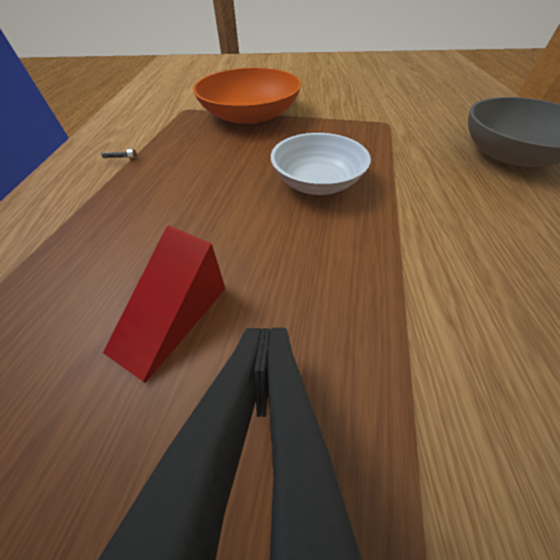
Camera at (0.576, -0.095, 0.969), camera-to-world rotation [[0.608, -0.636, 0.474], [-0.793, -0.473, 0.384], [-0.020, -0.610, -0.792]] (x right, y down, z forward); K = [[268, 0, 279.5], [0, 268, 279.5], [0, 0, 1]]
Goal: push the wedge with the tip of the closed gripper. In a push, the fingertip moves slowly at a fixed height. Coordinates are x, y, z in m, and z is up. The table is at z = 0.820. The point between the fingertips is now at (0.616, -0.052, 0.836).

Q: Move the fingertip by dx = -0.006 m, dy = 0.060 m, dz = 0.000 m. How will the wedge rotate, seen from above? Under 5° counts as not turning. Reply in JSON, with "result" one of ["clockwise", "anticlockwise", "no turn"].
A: {"result": "no turn"}

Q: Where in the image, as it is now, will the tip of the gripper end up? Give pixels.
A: (182, 297)

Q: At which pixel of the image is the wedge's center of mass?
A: (174, 293)

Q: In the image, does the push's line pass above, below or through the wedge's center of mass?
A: Through it

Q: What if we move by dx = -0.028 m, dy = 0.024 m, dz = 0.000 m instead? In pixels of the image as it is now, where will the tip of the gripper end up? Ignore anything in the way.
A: (195, 362)
